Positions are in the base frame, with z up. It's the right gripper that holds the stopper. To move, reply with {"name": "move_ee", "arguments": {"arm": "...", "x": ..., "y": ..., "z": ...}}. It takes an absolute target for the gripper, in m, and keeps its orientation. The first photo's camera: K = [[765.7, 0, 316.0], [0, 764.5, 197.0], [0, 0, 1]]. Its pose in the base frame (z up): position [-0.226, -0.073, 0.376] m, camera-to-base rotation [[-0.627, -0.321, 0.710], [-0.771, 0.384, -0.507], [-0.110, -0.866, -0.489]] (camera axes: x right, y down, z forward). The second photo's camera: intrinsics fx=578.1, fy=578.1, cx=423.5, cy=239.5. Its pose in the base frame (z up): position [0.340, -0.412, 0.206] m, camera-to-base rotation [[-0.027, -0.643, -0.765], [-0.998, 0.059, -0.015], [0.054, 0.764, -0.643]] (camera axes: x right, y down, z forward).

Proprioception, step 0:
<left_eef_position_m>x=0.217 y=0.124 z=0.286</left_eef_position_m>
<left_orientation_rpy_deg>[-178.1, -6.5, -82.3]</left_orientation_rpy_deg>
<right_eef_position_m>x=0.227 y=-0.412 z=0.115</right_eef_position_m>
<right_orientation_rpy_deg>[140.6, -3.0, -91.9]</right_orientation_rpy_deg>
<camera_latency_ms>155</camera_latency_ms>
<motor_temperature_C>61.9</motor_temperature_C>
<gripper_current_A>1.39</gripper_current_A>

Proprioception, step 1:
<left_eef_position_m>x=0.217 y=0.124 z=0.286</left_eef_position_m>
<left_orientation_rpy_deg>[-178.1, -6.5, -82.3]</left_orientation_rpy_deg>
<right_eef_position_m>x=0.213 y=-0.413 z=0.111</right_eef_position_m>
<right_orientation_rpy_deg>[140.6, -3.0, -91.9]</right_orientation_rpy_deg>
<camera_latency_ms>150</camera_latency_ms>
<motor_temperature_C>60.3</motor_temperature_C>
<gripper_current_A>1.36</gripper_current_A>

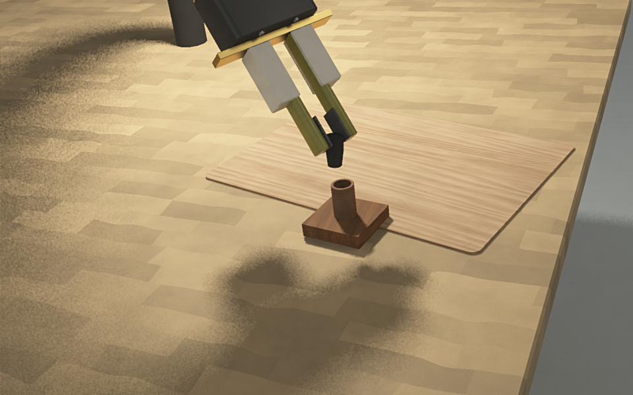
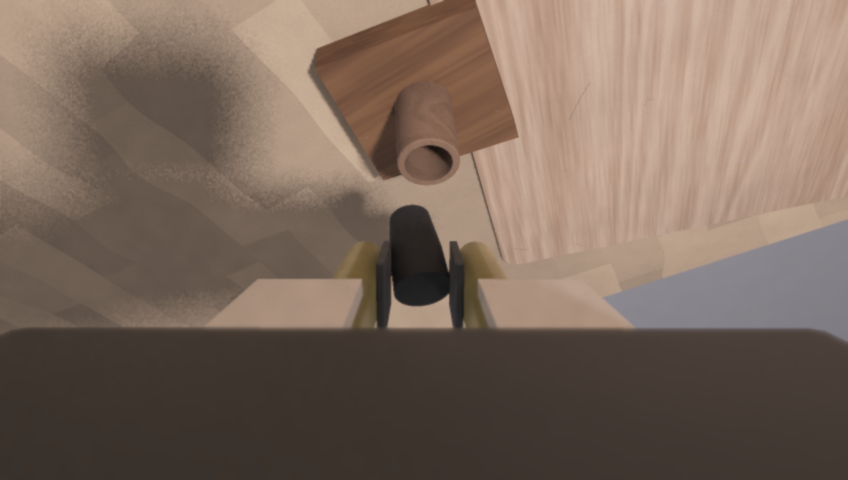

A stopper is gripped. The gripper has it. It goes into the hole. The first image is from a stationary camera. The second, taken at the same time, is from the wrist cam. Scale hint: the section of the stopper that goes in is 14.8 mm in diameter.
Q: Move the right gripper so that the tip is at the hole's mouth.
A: {"name": "move_ee", "arguments": {"arm": "right", "x": 0.215, "y": -0.420, "z": 0.090}}
